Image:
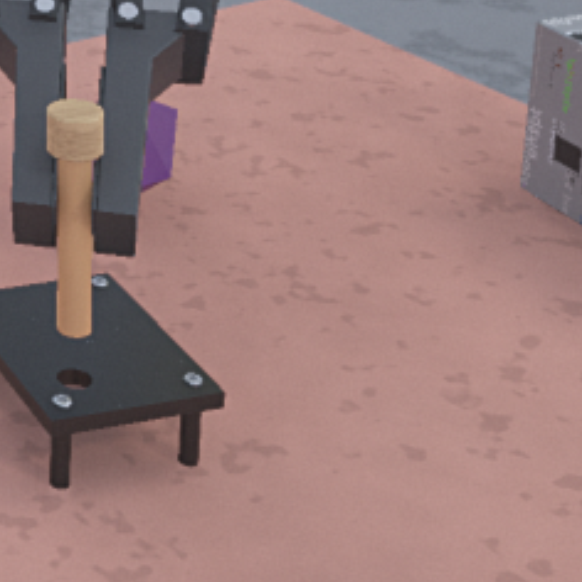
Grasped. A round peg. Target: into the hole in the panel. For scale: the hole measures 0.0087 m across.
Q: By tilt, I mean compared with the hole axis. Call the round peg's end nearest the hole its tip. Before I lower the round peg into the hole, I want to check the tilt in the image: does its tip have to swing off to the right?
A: No
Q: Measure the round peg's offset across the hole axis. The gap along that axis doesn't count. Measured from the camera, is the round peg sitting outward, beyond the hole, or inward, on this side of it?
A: Inward
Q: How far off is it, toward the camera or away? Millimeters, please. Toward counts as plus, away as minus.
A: +4.9 mm
